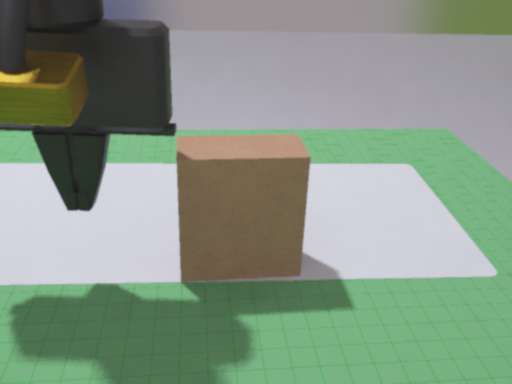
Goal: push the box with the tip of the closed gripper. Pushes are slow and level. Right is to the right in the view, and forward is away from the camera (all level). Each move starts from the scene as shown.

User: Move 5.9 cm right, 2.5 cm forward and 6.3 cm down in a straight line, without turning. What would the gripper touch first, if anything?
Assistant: The box

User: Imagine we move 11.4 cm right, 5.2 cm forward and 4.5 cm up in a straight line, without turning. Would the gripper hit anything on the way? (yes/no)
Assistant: yes

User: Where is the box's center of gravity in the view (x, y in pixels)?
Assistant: (239, 207)

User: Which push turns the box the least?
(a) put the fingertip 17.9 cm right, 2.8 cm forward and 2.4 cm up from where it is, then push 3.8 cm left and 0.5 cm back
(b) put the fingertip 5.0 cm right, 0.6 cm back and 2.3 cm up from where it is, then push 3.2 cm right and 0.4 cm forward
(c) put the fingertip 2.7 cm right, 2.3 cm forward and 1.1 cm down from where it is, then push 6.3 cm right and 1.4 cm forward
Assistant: (a)

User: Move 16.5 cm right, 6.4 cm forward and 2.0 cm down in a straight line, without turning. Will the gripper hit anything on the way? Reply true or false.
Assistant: true
